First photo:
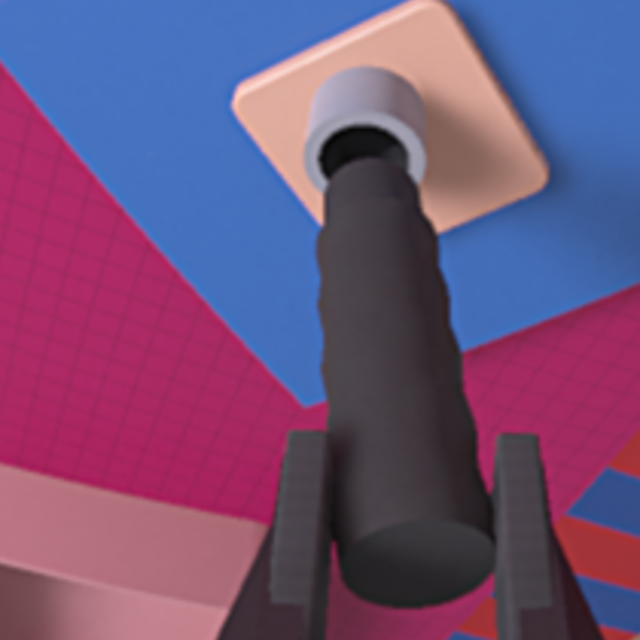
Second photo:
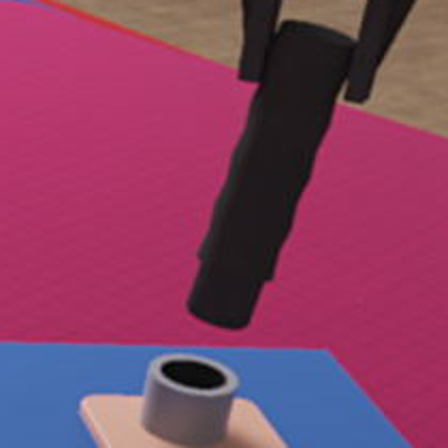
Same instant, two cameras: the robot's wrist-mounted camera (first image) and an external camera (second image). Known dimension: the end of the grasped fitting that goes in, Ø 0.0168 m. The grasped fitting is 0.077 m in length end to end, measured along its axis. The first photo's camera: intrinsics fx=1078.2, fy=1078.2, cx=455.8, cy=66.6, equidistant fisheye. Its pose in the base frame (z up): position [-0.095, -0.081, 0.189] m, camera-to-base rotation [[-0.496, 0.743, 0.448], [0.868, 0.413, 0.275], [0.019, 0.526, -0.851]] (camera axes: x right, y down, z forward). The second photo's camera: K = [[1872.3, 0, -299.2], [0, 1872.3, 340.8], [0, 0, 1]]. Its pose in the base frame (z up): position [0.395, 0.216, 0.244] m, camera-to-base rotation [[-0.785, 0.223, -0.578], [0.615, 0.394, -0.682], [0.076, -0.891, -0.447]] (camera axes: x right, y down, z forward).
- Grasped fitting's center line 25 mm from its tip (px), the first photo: (382, 291)
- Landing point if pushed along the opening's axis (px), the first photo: (375, 143)
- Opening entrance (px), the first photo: (363, 161)
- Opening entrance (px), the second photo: (193, 374)
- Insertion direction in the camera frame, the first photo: [-0.02, -0.53, 0.85]
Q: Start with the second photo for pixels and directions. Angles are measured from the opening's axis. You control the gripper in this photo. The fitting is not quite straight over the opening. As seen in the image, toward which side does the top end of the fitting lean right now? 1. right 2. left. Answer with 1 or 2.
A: 1
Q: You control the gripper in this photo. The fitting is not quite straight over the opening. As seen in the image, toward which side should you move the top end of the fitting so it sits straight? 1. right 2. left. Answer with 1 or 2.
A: 2
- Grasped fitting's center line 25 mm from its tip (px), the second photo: (248, 227)
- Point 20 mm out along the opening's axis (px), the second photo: (208, 305)
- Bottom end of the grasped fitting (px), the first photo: (371, 197)
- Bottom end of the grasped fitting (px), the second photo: (216, 315)
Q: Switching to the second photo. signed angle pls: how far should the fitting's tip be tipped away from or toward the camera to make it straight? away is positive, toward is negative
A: +3.2°
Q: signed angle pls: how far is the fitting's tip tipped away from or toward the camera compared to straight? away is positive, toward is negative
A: -3.2°
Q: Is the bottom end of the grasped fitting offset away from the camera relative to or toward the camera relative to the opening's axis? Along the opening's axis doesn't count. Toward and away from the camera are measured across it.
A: Away
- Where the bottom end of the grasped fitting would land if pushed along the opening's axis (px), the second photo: (204, 370)
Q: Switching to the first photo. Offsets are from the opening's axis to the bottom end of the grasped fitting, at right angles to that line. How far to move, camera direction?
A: 4 mm away from the camera.
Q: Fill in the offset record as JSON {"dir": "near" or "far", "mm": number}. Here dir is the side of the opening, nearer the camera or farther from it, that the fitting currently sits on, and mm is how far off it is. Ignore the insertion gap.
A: {"dir": "near", "mm": 4}
